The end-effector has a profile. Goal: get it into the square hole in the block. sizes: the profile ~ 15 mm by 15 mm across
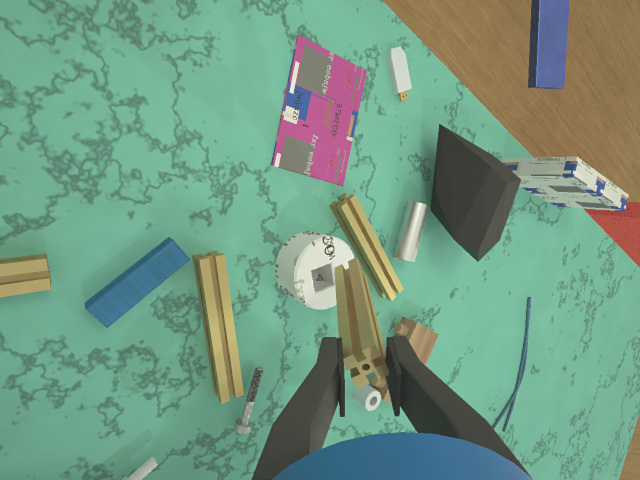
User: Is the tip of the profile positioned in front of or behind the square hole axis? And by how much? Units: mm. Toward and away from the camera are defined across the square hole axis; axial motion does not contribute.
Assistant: 1.8 mm behind

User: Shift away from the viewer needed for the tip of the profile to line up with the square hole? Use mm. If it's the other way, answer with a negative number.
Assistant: -1.8

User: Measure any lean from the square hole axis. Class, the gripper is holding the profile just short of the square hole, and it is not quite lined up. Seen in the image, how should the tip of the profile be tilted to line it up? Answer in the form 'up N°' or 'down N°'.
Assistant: down 21°

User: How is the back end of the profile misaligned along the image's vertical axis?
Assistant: Tilted down

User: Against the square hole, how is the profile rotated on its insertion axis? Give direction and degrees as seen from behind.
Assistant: Anticlockwise 19°

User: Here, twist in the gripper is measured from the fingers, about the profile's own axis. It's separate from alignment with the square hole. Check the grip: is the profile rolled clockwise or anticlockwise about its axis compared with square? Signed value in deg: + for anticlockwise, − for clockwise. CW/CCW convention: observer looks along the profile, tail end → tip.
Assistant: 27

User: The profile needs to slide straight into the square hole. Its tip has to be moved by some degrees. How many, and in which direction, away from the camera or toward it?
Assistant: 28 degrees, toward the camera.

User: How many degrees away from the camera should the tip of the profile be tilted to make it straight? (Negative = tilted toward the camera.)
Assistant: -28°
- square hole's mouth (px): (323, 277)
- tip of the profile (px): (350, 272)
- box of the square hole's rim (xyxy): [311, 263, 334, 292]
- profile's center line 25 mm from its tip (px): (353, 290)
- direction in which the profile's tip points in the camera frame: [0.01, -0.32, 0.95]
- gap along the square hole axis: 22.0 mm
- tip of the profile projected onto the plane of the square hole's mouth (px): (330, 265)
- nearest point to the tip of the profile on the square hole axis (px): (343, 285)
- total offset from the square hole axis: 9.4 mm
